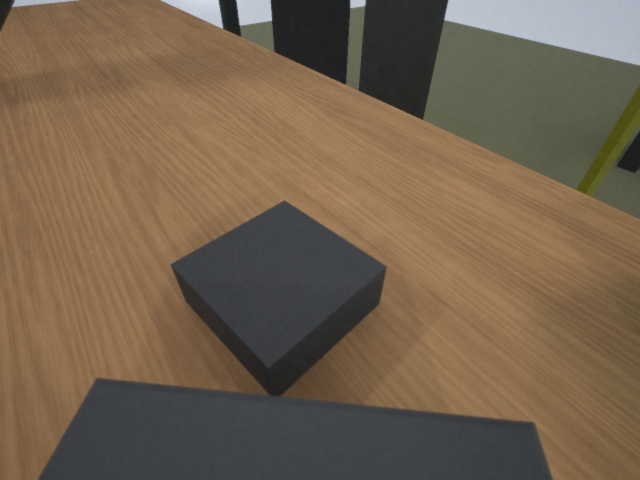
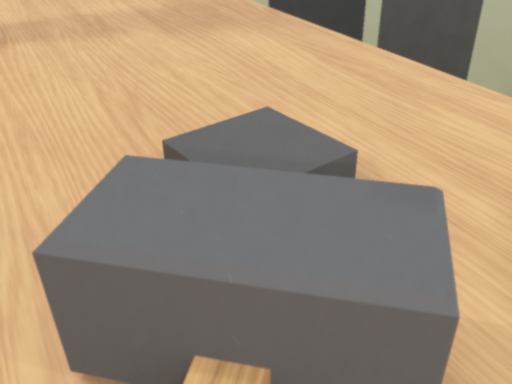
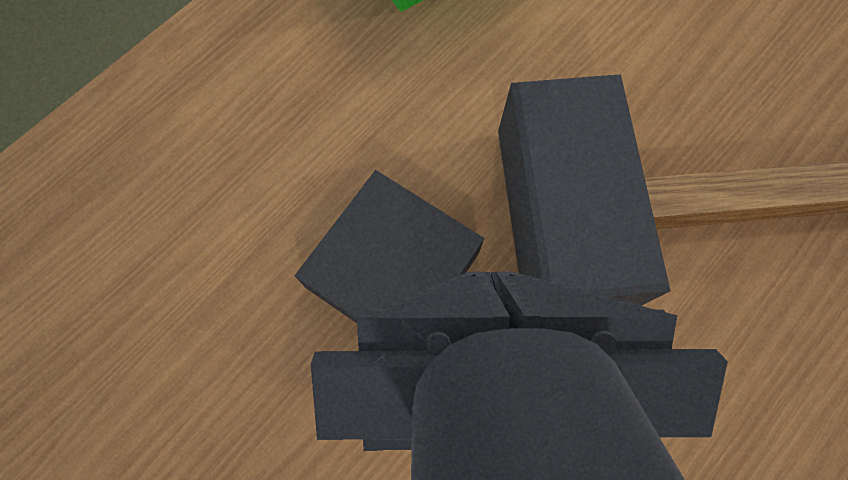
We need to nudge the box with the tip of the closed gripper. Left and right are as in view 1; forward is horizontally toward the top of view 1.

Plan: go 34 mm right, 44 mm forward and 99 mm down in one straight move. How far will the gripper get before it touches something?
About 109 mm
